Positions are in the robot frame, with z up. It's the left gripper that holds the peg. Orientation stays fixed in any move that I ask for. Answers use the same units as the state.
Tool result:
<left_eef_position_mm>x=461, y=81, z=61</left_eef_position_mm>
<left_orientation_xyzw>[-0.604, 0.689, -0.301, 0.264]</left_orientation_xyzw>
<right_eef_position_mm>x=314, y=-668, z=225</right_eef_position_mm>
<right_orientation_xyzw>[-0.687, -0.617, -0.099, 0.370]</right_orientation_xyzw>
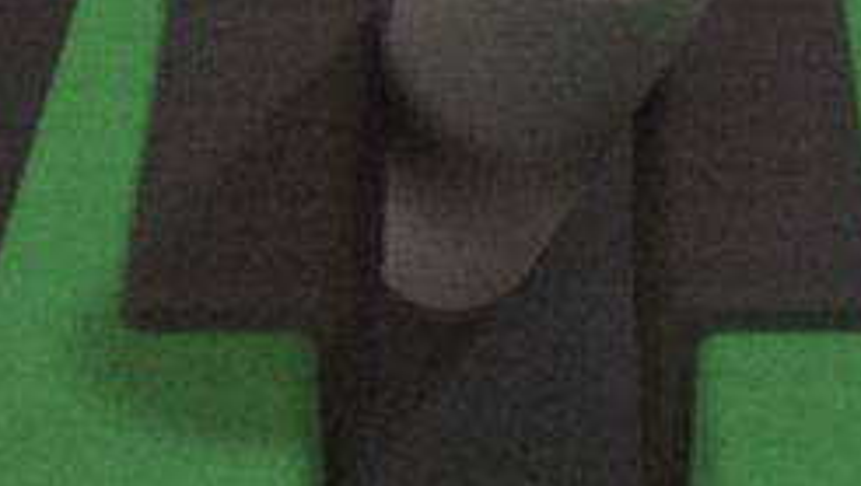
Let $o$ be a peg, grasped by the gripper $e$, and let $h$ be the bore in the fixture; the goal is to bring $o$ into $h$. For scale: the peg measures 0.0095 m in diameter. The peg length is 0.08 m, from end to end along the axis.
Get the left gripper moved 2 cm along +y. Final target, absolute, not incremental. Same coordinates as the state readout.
x=461, y=101, z=61

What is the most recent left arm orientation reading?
[-0.604, 0.689, -0.301, 0.264]
